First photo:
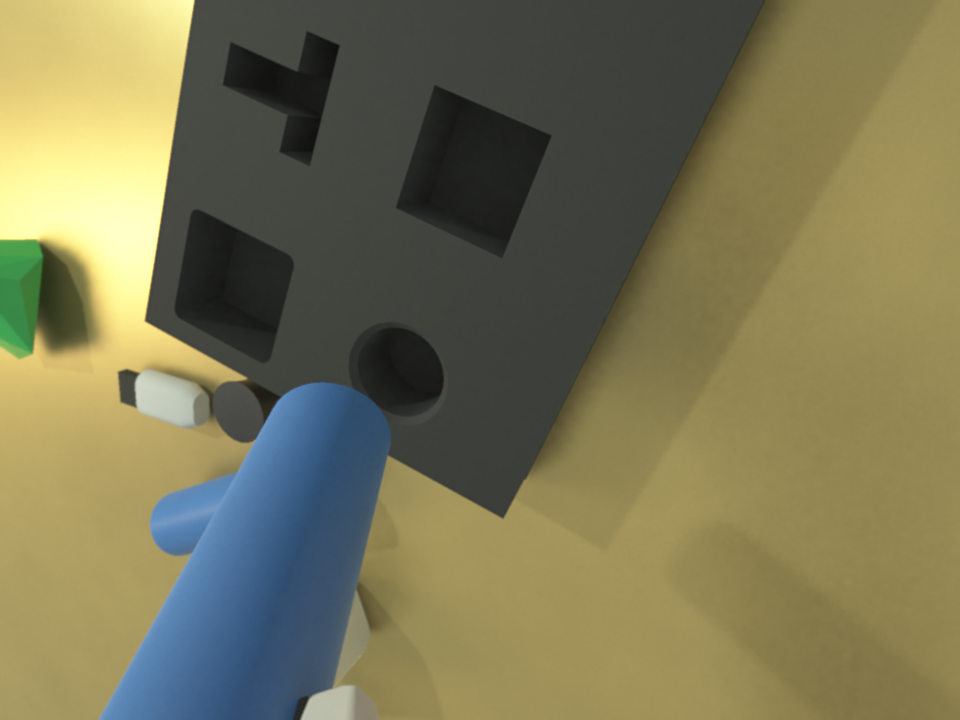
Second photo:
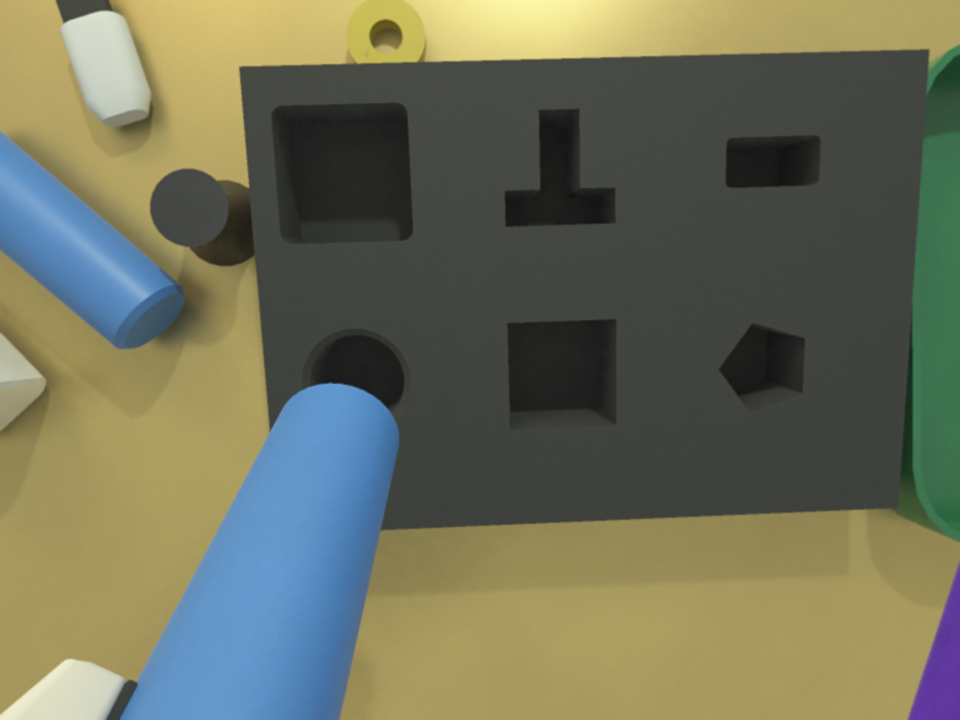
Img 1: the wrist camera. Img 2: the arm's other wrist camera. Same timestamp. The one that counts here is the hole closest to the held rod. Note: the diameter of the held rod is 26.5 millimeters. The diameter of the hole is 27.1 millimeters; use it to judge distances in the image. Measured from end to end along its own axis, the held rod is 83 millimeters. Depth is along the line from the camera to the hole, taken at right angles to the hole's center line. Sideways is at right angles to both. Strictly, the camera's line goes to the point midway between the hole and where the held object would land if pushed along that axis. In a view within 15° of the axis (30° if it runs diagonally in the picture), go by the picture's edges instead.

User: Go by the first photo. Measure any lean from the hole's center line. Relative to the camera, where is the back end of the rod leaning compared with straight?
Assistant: Toward the camera
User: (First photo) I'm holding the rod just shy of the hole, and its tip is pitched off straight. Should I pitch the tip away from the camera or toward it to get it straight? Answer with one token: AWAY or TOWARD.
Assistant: TOWARD
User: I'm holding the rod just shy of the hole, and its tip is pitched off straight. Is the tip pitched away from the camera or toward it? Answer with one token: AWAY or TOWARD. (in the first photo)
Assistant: AWAY
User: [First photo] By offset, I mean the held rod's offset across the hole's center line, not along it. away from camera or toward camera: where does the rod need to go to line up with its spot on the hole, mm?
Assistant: away from camera, 4 mm
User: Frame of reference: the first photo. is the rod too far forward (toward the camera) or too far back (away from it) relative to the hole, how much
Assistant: too far forward, 4 mm
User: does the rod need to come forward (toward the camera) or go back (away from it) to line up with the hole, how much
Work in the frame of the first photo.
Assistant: back, 4 mm
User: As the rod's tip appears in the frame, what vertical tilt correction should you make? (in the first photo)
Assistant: Tip tilted down
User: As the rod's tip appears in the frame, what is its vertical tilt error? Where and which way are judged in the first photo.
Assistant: Tip tilted up
